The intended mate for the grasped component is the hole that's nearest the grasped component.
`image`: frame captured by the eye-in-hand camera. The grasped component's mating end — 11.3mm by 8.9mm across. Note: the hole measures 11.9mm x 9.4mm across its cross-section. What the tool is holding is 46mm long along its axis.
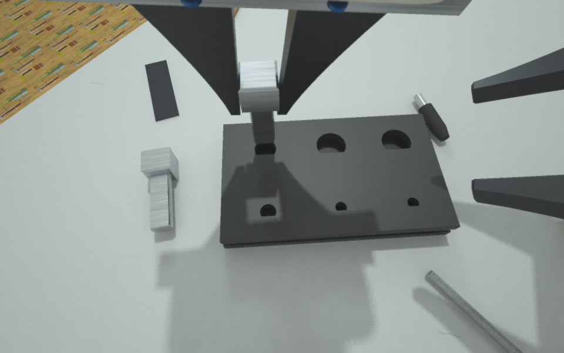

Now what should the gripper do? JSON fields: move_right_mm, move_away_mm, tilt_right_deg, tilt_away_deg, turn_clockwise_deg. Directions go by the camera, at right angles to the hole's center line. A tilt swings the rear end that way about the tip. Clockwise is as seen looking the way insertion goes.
{"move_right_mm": -0.1, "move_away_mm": 0.1, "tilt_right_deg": 0, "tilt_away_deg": 0, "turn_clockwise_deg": 0}
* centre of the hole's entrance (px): (265, 148)
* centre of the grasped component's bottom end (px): (264, 138)
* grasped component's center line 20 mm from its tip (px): (262, 115)
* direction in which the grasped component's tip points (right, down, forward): [0.00, 0.44, 0.90]
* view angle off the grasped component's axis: 34°
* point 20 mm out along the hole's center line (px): (263, 127)
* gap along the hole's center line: 10.5 mm
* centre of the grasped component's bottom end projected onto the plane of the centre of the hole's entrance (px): (265, 149)
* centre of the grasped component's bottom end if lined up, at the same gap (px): (264, 138)
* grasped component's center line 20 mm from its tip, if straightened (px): (262, 115)
